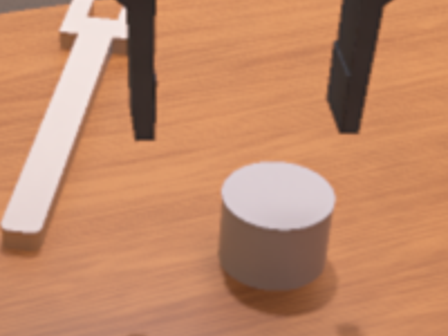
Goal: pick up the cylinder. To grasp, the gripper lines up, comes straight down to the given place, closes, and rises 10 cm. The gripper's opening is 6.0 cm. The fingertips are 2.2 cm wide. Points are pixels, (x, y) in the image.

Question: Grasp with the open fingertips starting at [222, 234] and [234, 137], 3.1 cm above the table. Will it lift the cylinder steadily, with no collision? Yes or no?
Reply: No
